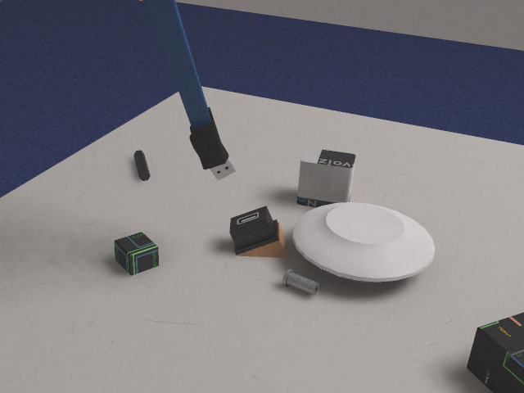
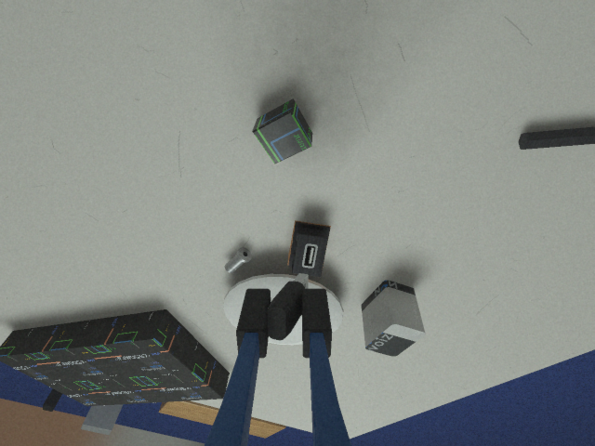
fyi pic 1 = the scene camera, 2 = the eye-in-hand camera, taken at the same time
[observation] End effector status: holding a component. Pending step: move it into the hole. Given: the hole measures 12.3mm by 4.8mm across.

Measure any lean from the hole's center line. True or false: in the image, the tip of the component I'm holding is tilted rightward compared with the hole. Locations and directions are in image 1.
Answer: True
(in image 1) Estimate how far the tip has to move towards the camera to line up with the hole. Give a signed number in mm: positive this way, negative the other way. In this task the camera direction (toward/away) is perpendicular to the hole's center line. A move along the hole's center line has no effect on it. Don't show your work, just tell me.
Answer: -4.2
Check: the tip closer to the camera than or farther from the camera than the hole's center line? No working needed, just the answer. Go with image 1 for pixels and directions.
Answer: closer
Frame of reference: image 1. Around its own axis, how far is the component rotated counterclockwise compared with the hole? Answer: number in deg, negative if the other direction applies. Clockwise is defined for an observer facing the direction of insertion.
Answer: 9
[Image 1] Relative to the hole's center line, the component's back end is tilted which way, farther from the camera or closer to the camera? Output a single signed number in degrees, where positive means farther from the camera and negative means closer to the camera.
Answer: -17
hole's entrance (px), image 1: [247, 218]
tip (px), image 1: [226, 174]
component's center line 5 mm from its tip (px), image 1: [222, 168]
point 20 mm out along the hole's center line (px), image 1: [235, 191]
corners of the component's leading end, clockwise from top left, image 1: [216, 176], [234, 167], [235, 171], [217, 181]
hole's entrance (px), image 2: [309, 256]
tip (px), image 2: [303, 285]
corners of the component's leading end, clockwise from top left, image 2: [298, 272], [308, 274], [307, 298], [298, 297]
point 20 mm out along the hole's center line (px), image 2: [311, 271]
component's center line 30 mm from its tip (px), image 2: [280, 317]
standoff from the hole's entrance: 34.9 mm
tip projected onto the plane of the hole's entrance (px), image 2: [302, 255]
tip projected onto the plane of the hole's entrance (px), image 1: [248, 221]
